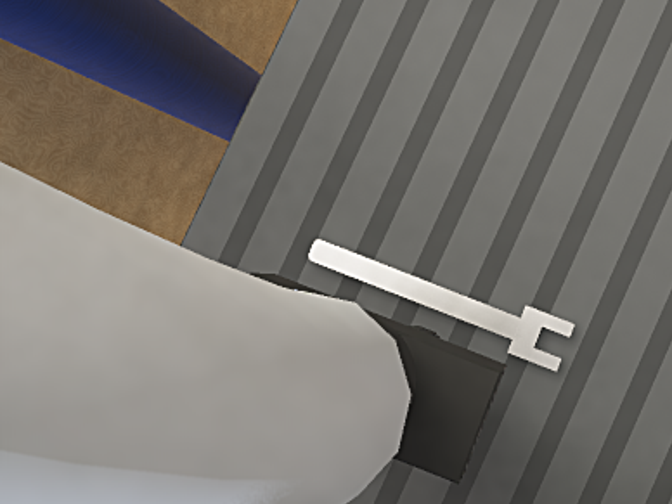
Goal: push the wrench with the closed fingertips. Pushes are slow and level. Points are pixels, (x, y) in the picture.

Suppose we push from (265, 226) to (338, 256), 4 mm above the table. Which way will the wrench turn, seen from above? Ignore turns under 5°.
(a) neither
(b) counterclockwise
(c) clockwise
a

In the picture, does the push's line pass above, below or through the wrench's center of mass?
Through it

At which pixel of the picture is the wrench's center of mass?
(450, 302)
